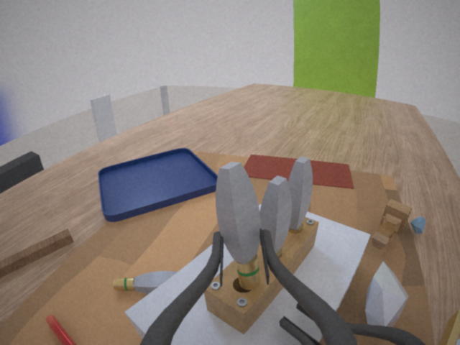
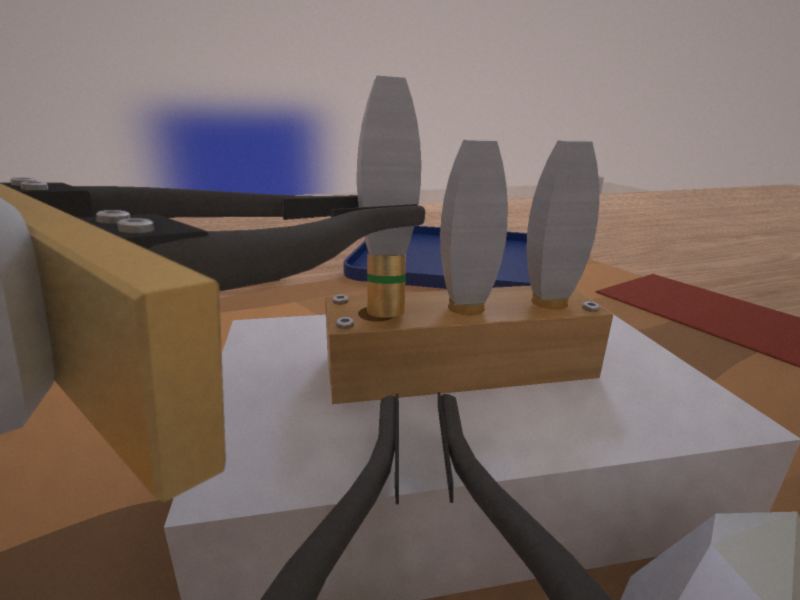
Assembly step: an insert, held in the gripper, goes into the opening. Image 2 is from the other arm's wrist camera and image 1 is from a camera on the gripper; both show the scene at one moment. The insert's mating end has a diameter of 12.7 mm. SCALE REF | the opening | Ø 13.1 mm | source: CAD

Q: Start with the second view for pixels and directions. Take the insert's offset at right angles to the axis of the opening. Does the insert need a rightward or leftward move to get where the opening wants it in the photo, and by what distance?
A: Leftward, 3 mm

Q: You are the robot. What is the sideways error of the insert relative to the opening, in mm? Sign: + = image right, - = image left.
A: +3 mm

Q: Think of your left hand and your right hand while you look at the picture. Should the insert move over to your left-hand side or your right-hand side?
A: It should move over to the left-hand side.

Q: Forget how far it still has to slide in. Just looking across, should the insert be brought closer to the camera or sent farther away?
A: farther away

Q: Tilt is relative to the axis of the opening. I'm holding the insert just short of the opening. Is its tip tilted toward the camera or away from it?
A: Toward the camera.

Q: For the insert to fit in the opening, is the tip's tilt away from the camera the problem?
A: No
